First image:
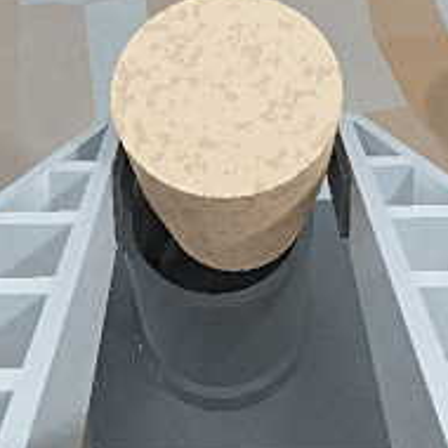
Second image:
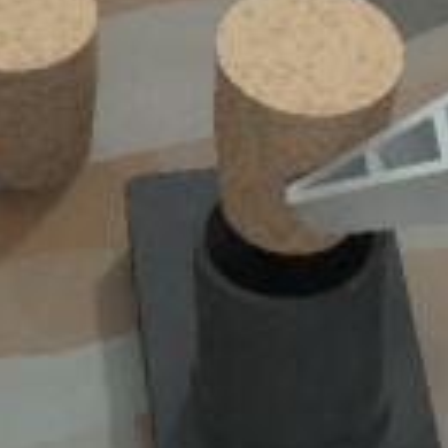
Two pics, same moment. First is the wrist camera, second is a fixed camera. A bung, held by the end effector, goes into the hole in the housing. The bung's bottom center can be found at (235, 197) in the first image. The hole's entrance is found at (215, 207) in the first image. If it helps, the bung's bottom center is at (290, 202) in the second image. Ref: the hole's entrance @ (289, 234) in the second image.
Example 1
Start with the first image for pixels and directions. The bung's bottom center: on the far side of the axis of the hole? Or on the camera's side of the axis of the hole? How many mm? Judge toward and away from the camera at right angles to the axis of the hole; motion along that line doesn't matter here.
camera's side, 1 mm

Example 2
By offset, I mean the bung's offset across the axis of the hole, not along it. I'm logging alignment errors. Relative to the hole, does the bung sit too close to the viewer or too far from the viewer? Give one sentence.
It sits too close to the viewer.
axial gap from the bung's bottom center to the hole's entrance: 5 mm

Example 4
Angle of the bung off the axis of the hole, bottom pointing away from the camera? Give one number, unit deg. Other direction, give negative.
5

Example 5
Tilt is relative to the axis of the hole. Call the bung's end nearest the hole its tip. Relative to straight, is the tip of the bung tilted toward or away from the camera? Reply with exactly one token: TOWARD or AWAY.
AWAY
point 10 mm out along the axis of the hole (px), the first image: (214, 181)

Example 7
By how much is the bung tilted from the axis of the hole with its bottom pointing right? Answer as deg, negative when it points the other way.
1
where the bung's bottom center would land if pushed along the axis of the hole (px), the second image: (290, 219)

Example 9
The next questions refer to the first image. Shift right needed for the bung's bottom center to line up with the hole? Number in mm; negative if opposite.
-4

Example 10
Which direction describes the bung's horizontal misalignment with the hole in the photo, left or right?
Right
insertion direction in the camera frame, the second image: [-0.05, 0.67, 0.74]
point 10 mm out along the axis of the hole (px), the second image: (288, 199)
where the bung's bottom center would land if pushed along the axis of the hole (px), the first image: (235, 210)
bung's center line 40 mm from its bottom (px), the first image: (226, 90)
